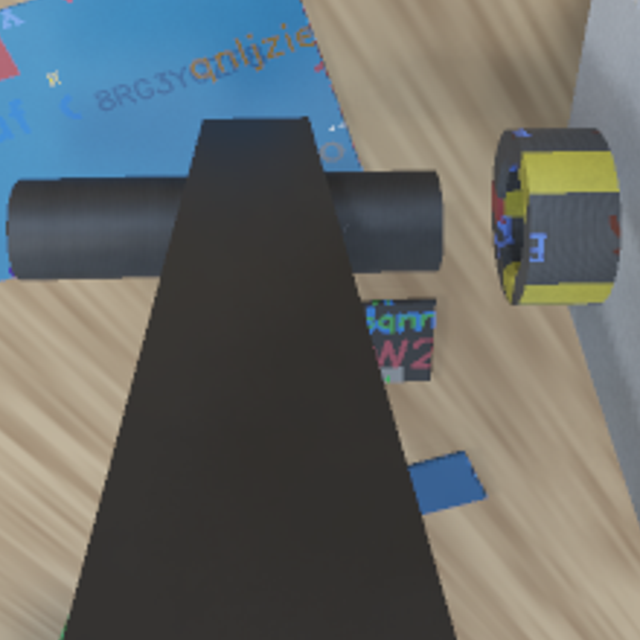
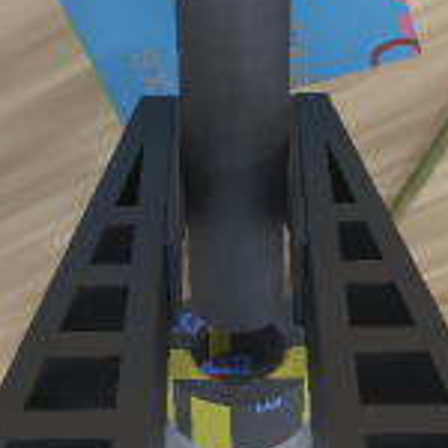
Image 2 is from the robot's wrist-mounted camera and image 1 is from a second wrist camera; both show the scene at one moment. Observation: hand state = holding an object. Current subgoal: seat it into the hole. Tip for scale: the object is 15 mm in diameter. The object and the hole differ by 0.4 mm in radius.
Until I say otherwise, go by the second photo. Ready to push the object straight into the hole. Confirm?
Yes. It's lined up and straight, so slide it straight in.
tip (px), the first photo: [435, 220]
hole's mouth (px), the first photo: [509, 217]
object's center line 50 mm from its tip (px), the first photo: [96, 228]
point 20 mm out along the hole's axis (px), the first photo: [374, 219]
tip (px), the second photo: [236, 296]
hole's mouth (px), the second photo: [238, 341]
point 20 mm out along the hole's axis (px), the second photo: [236, 253]
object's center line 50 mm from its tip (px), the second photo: [233, 32]
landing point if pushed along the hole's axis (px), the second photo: [237, 343]
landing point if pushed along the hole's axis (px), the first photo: [510, 219]

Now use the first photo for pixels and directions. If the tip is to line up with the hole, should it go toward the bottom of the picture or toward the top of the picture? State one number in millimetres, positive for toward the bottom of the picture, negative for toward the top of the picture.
0
